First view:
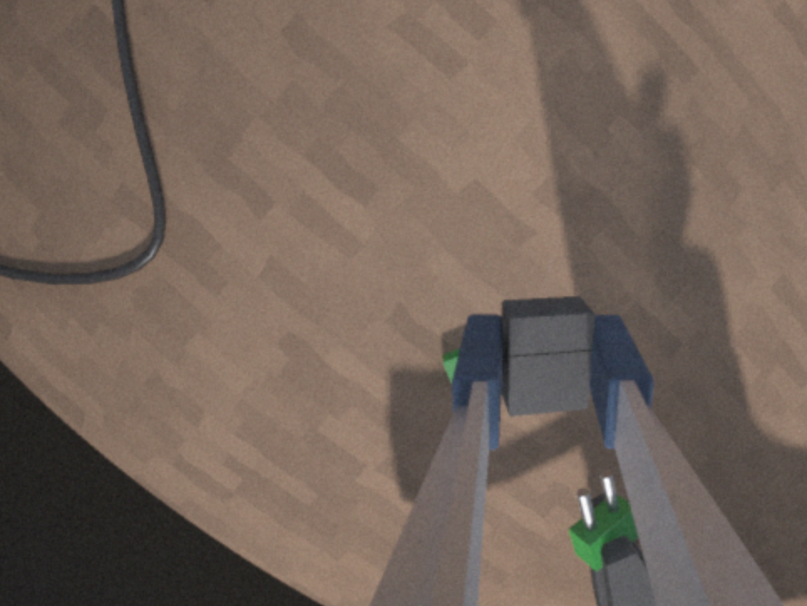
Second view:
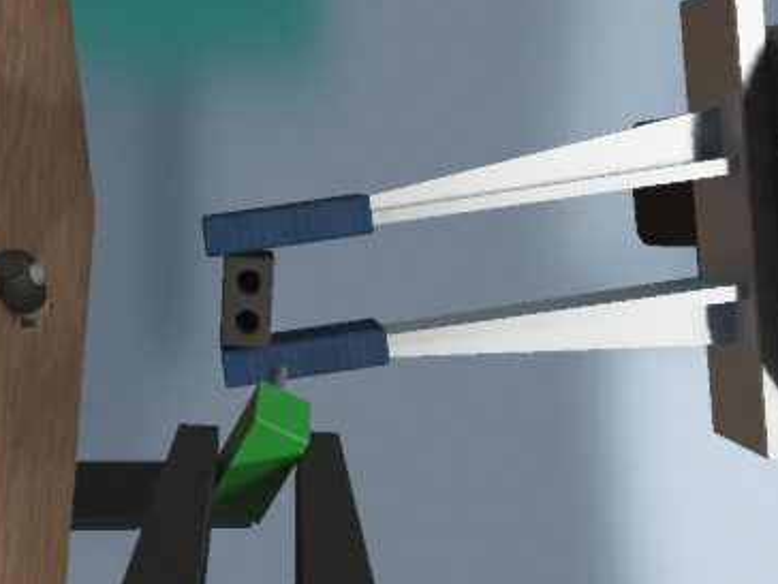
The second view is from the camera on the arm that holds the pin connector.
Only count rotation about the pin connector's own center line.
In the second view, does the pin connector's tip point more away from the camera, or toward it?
Away
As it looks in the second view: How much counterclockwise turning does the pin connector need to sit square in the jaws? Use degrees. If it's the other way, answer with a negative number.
23
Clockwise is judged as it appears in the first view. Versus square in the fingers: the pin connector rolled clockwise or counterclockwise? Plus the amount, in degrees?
23° counterclockwise
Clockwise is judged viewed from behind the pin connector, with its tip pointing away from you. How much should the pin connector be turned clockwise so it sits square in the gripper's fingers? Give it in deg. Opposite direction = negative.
-23
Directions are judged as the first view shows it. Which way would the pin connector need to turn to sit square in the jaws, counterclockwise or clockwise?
Clockwise
